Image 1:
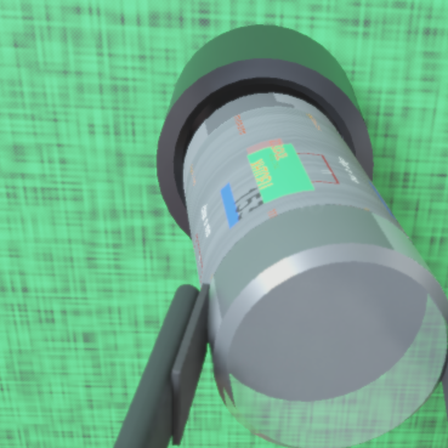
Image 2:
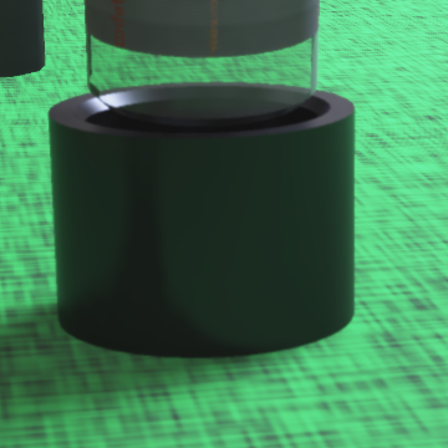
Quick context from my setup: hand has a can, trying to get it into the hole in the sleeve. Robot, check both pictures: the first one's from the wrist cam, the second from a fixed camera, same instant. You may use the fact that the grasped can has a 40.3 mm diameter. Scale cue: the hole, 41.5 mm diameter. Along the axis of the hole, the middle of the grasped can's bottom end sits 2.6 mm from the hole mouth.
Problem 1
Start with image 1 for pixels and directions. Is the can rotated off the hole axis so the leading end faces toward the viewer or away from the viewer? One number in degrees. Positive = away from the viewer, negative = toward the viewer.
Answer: 0
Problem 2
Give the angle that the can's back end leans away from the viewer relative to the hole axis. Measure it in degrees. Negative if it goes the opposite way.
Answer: 0
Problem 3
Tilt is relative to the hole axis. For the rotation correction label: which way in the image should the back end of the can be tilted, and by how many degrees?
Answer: Left, 8°
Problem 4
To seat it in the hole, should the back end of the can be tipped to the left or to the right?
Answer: left
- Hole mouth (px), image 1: [265, 171]
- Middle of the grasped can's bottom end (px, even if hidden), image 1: [265, 174]
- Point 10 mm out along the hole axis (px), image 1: [266, 186]
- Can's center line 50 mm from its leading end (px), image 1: [302, 268]
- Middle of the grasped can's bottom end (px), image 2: [202, 93]
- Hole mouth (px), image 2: [201, 107]
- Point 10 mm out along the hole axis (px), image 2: [200, 51]
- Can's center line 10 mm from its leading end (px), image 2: [202, 37]
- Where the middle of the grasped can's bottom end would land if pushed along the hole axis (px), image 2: [203, 107]
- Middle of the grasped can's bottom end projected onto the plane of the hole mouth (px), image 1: [265, 170]
